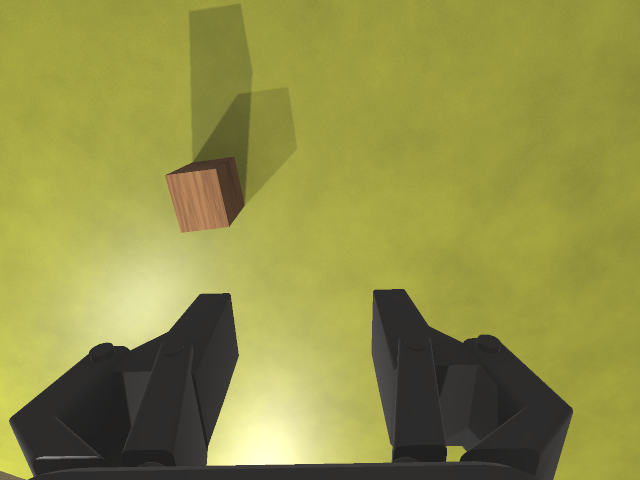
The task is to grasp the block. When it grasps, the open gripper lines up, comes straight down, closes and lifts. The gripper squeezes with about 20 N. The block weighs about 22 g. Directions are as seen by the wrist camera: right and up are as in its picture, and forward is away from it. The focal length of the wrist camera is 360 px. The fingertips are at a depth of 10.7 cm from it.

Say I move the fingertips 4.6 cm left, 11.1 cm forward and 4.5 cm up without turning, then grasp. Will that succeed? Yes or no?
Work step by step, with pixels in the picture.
Open fingertips: [201, 208] and [269, 206]
Their height above the table: 1.7 cm
Way in: a finger hits the block at [184, 201].
Answer: No

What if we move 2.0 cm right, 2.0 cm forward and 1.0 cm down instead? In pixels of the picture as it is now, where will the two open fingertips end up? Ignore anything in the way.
[303, 340] and [419, 338]

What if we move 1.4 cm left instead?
[188, 326] and [325, 323]
